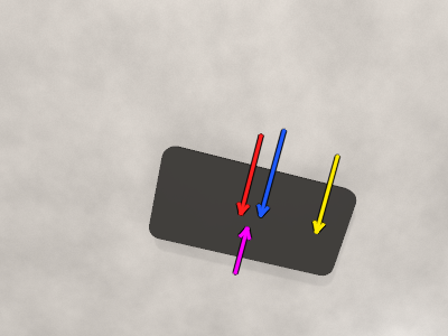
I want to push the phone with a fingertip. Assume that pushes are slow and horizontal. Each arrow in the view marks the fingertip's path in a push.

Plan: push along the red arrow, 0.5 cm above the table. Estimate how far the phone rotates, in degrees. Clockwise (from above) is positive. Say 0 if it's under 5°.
-19
